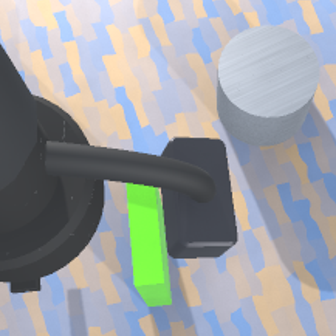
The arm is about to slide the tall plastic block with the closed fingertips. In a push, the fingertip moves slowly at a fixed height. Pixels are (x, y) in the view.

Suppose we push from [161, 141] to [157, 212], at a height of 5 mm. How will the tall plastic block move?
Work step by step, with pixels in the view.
In the view, it goes mostly down.
The center of mass is at [150, 241]. Projected to the push's height, it's at [155, 254].
The push's line passes through the center of mass.
Pushing down, through the center of mass, slides it with almost no turn.
Answer: It slides along with almost no turn.
